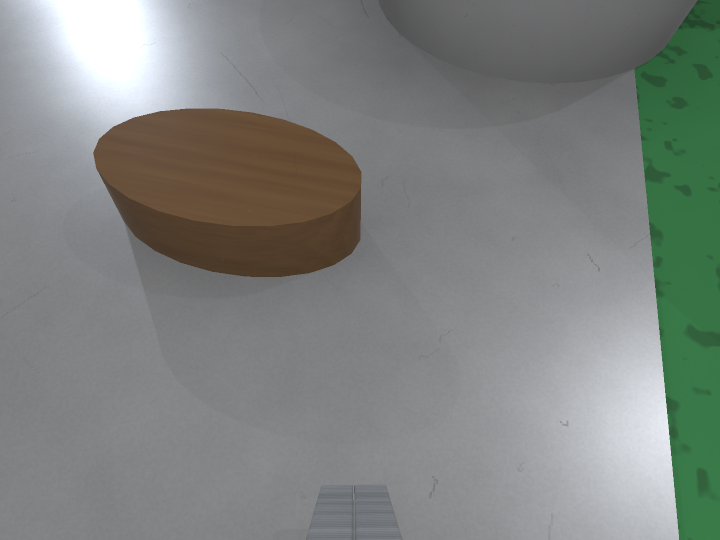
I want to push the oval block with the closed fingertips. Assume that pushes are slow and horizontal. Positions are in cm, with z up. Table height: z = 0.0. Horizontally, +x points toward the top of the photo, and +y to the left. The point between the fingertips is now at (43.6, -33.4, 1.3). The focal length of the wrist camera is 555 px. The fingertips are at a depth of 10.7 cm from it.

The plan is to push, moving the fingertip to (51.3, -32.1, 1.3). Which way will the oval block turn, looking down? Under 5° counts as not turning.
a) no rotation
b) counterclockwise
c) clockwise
b
